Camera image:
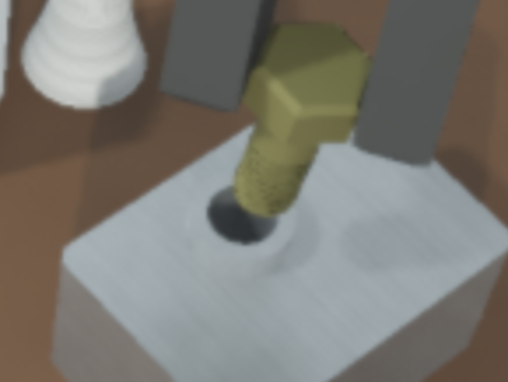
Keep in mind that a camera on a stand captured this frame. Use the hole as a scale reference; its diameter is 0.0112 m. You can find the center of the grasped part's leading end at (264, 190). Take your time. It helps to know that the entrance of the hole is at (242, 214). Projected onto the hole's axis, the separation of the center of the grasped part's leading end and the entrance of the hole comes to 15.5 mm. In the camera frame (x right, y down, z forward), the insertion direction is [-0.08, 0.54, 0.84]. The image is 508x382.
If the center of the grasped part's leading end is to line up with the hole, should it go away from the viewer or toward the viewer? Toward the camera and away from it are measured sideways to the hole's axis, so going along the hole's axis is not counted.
away
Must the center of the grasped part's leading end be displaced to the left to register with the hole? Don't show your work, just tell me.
yes
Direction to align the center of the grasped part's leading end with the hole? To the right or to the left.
left
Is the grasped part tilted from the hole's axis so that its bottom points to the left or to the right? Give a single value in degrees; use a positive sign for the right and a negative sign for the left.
-5.7
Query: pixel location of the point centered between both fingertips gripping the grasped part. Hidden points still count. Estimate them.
(305, 101)
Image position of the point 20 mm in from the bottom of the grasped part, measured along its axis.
(298, 111)
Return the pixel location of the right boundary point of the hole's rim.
(278, 222)
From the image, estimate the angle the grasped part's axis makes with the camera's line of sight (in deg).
36.6
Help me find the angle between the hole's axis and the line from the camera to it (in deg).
35.5
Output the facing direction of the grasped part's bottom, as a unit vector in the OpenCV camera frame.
[-0.18, 0.51, 0.84]
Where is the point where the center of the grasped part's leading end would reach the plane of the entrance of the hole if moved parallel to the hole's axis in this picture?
(249, 248)
